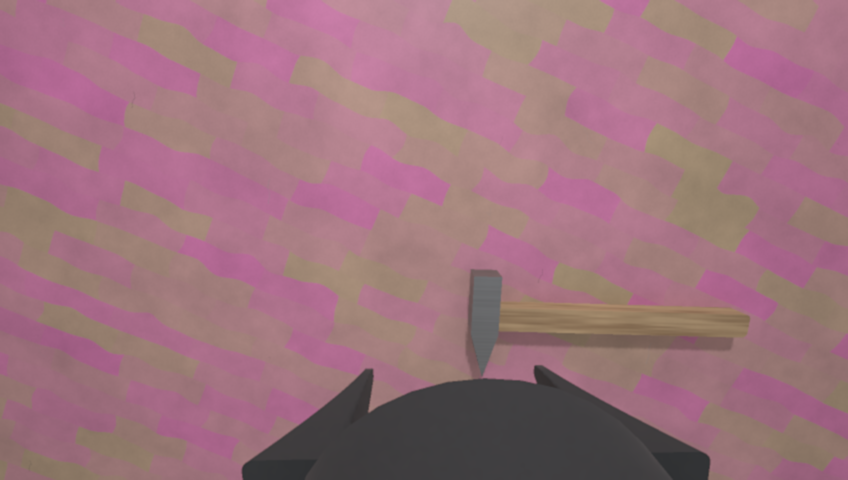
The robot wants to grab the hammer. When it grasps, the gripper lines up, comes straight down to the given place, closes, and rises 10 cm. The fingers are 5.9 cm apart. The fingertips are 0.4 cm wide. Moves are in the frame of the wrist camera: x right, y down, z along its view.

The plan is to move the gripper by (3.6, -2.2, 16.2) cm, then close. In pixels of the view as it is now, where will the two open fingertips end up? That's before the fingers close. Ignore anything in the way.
(445, 274) and (517, 272)

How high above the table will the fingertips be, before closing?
1.1 cm

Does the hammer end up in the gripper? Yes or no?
Yes

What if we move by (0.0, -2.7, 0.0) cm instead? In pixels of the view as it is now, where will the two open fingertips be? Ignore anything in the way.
(373, 300) and (533, 297)

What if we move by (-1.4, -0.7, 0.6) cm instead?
(338, 349) and (492, 346)
